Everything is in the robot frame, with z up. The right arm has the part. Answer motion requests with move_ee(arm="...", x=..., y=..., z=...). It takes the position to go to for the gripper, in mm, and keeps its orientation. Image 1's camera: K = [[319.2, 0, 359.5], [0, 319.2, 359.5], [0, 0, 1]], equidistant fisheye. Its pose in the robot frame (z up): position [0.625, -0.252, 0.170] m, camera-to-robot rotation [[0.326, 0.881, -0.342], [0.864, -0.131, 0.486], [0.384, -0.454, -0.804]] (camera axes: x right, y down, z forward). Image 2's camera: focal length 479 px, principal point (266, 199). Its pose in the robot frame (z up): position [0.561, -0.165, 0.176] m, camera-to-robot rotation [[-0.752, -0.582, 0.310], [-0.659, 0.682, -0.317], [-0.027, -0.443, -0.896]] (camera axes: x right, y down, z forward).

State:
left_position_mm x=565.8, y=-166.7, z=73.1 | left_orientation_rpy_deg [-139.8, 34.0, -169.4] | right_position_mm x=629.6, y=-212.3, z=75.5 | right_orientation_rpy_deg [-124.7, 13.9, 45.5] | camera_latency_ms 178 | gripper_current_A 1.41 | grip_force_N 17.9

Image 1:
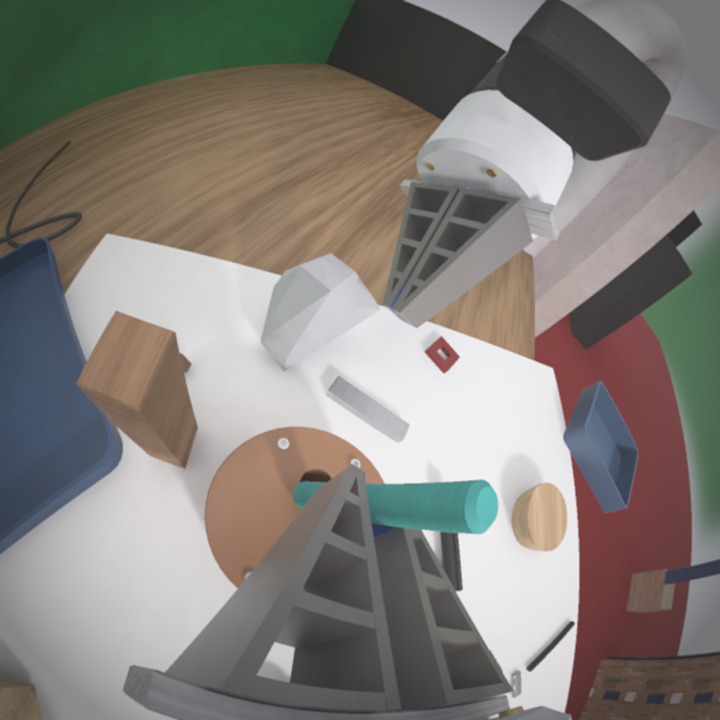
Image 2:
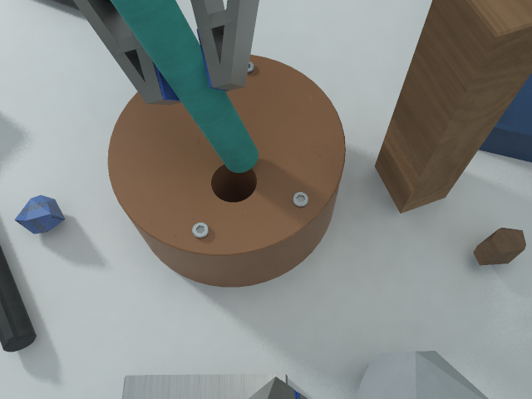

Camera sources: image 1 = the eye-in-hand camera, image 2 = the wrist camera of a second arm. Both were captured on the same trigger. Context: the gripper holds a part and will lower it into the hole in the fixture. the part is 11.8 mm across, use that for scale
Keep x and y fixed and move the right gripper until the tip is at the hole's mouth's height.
move_ee(arm="right", x=629.6, y=-212.3, z=73.0)

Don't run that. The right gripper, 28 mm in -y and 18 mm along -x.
move_ee(arm="right", x=611.6, y=-240.3, z=75.5)

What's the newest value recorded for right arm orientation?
[-124.7, 13.9, 45.5]
